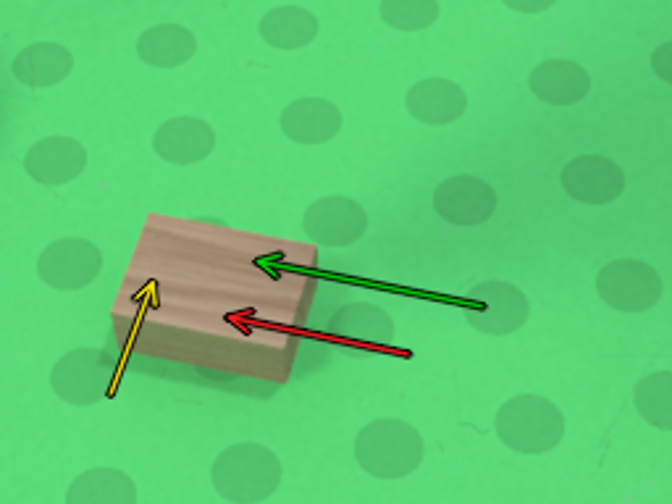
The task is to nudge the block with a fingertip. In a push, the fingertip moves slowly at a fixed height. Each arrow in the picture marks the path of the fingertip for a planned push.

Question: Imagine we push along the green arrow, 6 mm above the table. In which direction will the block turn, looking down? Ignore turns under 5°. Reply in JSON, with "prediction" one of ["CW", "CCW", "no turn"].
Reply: {"prediction": "CCW"}

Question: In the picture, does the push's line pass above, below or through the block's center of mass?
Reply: Above it

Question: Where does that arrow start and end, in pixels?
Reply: From (482, 306) to (257, 261)
